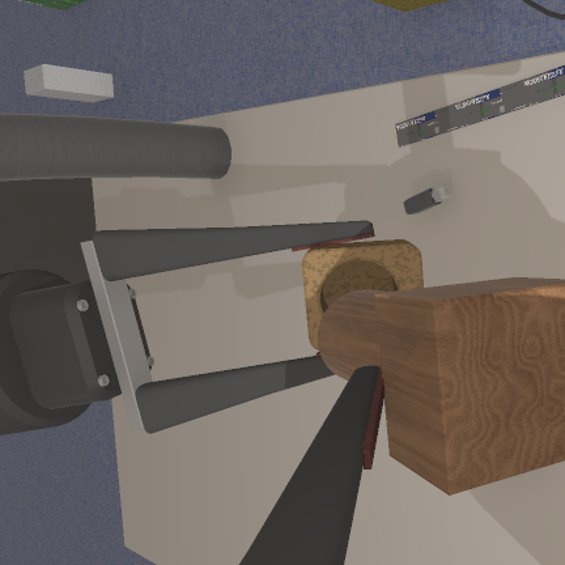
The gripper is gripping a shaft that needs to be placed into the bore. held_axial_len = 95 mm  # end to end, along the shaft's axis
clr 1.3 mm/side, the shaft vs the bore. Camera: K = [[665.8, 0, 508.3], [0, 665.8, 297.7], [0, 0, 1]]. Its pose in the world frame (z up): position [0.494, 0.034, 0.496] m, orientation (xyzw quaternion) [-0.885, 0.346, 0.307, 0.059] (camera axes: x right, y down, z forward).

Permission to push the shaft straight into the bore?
No. Tilt the shaft's rear end 18° left and 4° down in the image, pivoting on its leading end. Move the shaft 2.1 mm up in the image. Then slide it straight in.
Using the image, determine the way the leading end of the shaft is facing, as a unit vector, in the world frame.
[-0.70, 0.61, -0.38]
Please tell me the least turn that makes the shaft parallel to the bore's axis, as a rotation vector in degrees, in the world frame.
[-11, -15, -3]
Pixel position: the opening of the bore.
(360, 298)
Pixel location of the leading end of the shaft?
(364, 335)
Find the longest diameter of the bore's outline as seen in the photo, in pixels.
79
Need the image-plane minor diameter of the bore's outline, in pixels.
76
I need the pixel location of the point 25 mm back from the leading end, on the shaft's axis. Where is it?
(393, 344)
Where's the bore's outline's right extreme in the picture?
(399, 297)
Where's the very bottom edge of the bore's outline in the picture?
(361, 336)
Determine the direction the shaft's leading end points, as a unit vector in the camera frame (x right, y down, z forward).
[-0.53, -0.05, 0.85]
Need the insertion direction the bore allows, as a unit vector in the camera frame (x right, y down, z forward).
[-0.23, -0.14, 0.96]
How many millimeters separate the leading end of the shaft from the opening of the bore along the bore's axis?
Can't tell exactly from nearly end-on: about 48 to 78 mm. A look from the side would help.
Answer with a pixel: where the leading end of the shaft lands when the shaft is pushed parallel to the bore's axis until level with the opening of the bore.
(359, 303)
